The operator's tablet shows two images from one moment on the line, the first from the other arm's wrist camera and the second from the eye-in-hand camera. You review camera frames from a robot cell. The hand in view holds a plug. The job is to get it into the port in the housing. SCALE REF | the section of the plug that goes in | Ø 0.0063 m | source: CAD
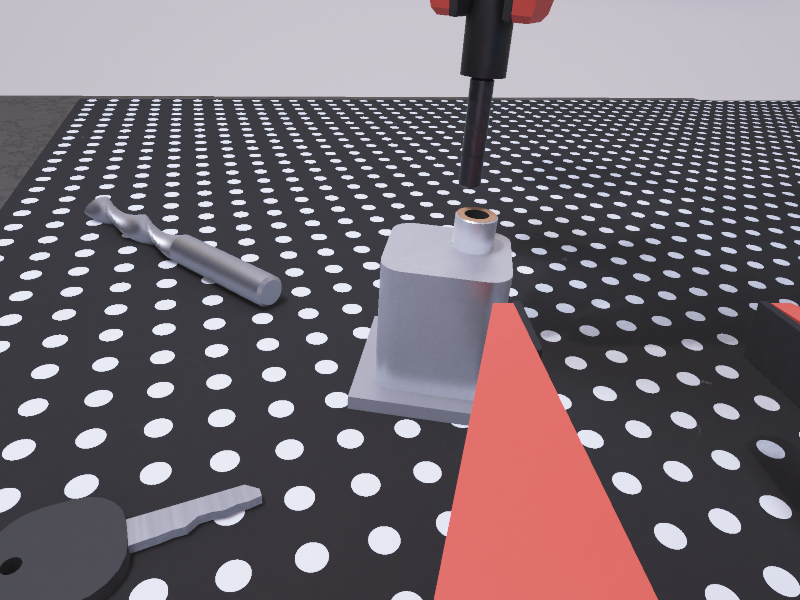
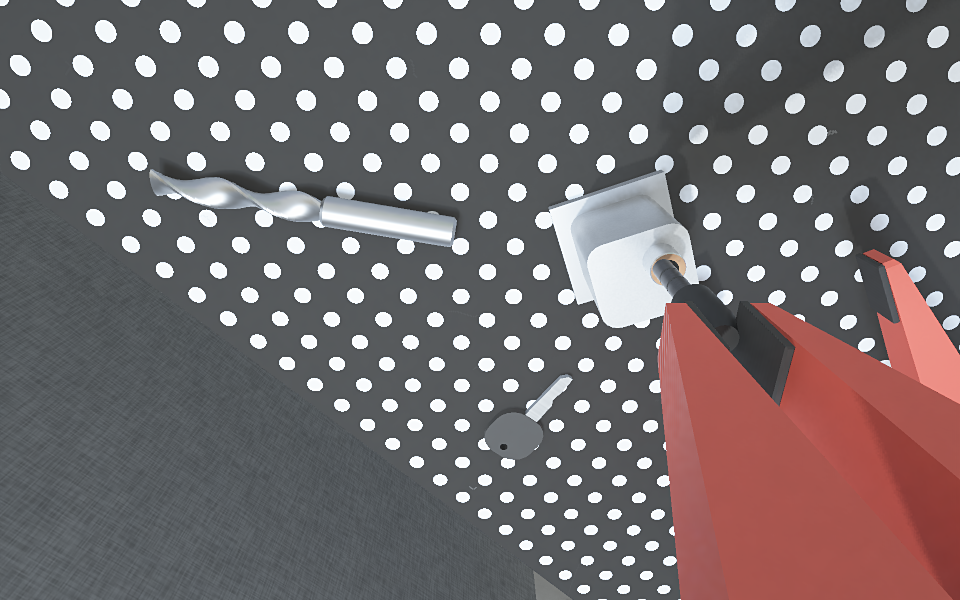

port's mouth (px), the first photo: (476, 214)
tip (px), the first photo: (469, 187)
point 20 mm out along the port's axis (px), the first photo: (486, 144)
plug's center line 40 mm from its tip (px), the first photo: (488, 33)
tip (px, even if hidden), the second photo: (661, 267)
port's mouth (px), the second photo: (668, 269)
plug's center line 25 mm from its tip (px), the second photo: (686, 297)
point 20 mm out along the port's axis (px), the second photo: (688, 294)
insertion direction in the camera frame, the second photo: [0.00, -0.42, 0.91]
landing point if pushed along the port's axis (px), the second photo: (656, 260)
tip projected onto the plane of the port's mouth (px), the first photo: (466, 207)
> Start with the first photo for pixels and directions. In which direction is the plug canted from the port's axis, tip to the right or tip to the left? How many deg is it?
0 degrees
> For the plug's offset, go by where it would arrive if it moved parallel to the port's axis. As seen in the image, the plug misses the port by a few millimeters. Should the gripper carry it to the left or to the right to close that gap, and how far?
To the right, 3 mm
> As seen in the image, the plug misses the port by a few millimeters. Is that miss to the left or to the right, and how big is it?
To the left, 3 mm
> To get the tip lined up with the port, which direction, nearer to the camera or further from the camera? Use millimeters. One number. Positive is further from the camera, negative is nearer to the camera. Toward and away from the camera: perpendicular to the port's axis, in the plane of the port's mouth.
-5
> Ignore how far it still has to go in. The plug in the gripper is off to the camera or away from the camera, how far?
Away from the camera, 5 mm.
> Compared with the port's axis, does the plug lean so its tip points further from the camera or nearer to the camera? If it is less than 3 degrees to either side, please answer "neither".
neither
